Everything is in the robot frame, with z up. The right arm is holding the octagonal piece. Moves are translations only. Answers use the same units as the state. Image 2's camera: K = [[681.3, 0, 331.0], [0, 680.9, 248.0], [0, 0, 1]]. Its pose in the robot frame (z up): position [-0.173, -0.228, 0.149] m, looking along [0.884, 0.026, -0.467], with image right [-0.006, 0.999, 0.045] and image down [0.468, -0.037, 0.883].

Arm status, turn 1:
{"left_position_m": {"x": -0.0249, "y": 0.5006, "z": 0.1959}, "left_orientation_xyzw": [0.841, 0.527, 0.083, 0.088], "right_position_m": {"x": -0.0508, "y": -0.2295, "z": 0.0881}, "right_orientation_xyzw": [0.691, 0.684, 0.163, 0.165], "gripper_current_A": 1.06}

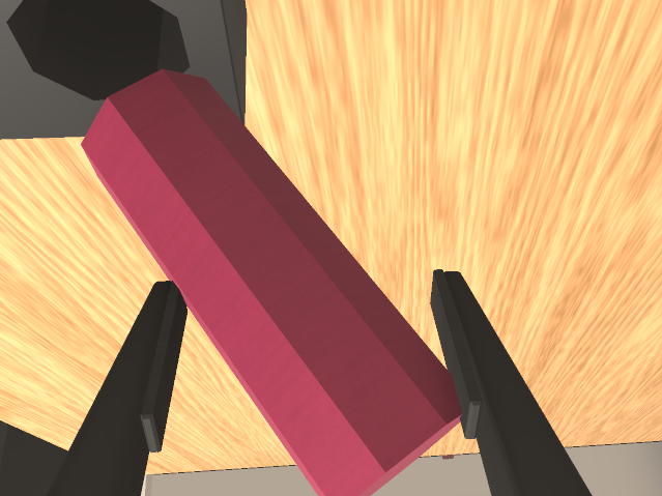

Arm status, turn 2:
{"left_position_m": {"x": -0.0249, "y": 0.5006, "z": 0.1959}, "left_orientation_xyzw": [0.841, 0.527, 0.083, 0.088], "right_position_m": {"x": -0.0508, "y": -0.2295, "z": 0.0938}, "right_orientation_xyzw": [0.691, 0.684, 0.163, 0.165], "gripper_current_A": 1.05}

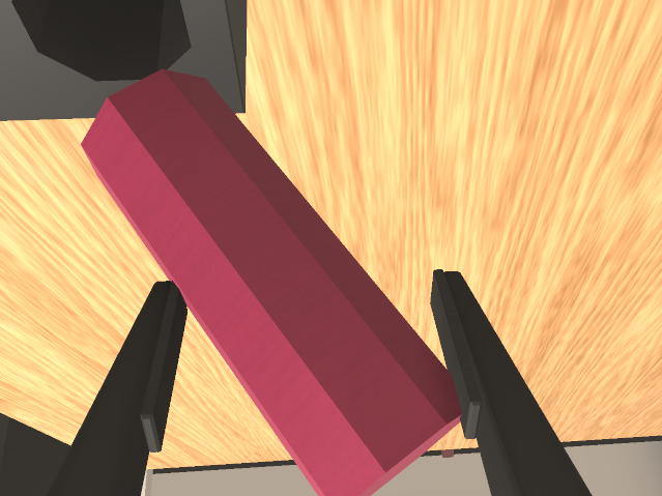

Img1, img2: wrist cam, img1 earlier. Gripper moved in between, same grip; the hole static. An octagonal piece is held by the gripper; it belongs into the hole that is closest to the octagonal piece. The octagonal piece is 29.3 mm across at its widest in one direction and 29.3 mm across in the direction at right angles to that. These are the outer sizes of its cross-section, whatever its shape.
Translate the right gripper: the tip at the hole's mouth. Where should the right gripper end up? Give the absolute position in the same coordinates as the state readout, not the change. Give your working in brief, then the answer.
Now at {"x": -0.0508, "y": -0.2295, "z": 0.0938}
Move by {"x": -0.0138, "y": -0.0075, "z": -0.0161}
x: -0.0508 - 0.0138 = -0.0646
y: -0.2295 - 0.0075 = -0.2370
z: 0.0938 - 0.0161 = 0.0777
So: {"x": -0.0646, "y": -0.2370, "z": 0.0777}

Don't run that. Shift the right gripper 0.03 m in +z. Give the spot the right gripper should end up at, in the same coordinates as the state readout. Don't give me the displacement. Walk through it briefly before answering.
Now at {"x": -0.0508, "y": -0.2295, "z": 0.0938}
Move by {"x": 0.0000, "y": 0.0000, "z": 0.0300}
x: -0.0508 + 0.0000 = -0.0508
y: -0.2295 + 0.0000 = -0.2295
z: 0.0938 + 0.0300 = 0.1238
So: {"x": -0.0508, "y": -0.2295, "z": 0.1238}
